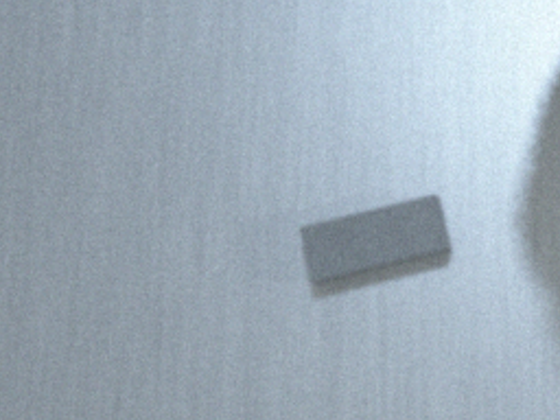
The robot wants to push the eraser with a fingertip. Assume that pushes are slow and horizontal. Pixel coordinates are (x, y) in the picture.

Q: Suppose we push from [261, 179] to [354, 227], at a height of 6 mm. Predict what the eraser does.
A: It slides, and turns counterclockwise by about 20° (seen from above).
